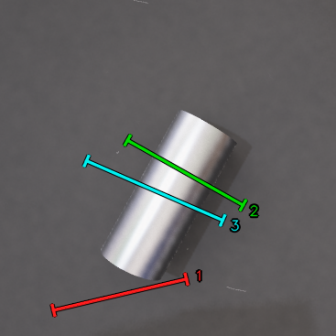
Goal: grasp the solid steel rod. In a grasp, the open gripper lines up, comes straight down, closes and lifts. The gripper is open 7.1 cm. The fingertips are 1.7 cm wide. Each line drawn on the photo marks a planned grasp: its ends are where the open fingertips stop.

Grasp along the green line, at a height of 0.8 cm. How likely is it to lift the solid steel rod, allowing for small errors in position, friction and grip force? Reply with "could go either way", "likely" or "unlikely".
likely
